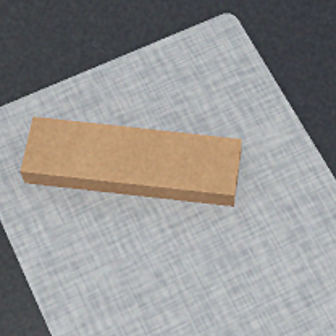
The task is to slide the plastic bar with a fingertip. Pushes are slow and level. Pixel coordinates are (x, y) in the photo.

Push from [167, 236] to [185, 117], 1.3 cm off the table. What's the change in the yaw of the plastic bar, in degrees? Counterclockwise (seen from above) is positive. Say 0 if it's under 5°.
47
